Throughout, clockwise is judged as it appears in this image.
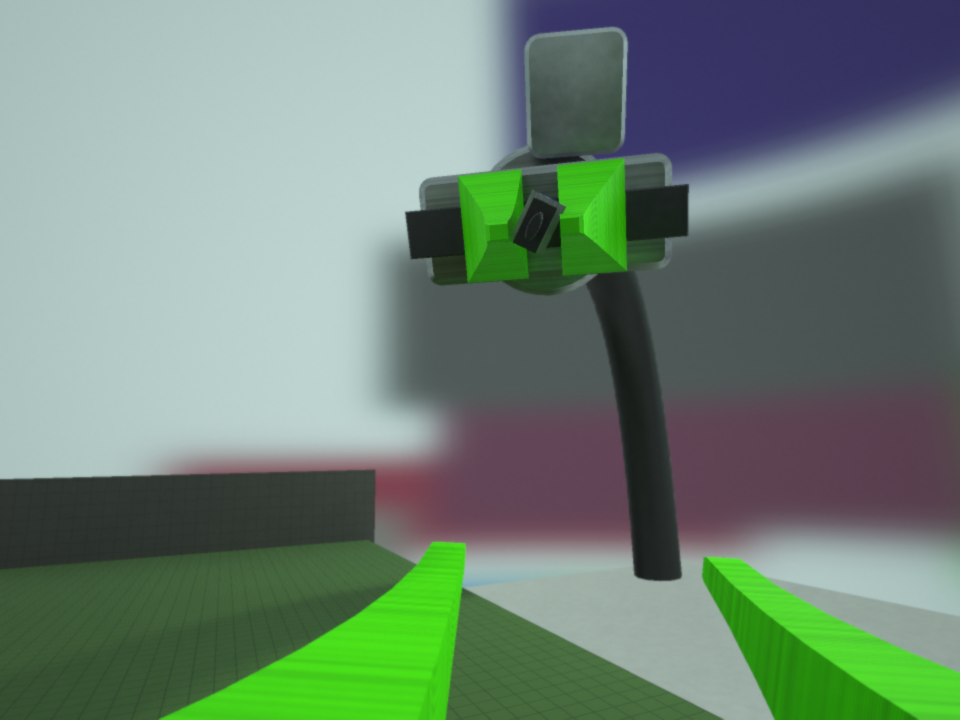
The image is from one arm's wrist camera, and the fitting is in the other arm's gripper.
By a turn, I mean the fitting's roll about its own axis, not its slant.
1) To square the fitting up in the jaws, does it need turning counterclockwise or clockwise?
counterclockwise
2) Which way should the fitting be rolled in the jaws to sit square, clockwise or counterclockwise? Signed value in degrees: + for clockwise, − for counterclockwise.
-30
